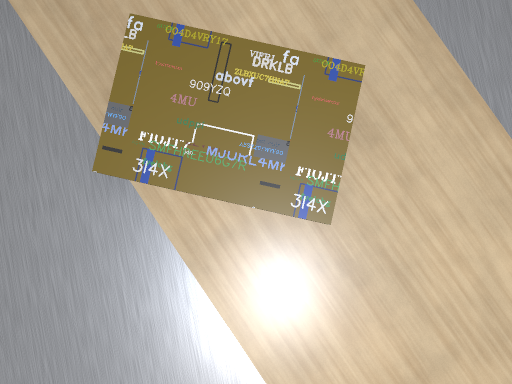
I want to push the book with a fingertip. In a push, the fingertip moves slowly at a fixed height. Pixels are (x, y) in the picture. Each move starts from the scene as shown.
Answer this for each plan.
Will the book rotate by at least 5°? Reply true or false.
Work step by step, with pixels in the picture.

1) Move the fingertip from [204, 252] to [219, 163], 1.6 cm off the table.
Center of mass: [230, 120]
Looking along the push, its line passes 0.2 cm left of the center of mass.
That leaves almost no lever to turn it.
Answer: false

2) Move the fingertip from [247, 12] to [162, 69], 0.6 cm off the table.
Center of mass: [230, 120]
Looking along the push, its line passes 6.6 cm right of the center of mass.
Pushing on the right turns it counterclockwise.
Answer: true

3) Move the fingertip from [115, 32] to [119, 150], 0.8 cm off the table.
Center of mass: [230, 120]
Looking along the push, its line passes 8.9 cm right of the center of mass.
Pushing on the right turns it counterclockwise.
Answer: true
